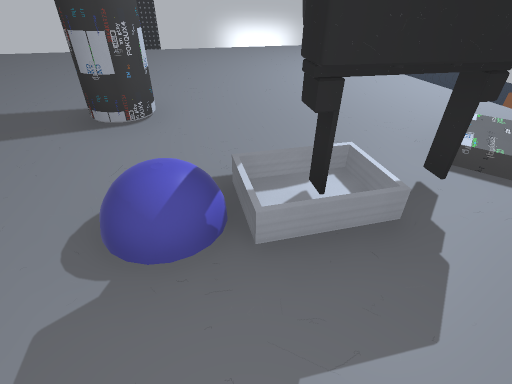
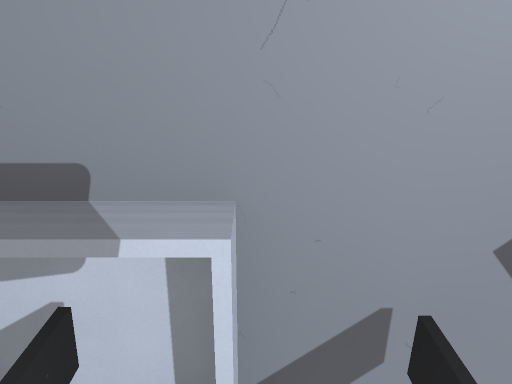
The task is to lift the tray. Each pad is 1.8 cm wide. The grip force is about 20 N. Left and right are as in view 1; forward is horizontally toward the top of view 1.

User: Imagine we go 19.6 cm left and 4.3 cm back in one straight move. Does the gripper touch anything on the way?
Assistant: Yes.
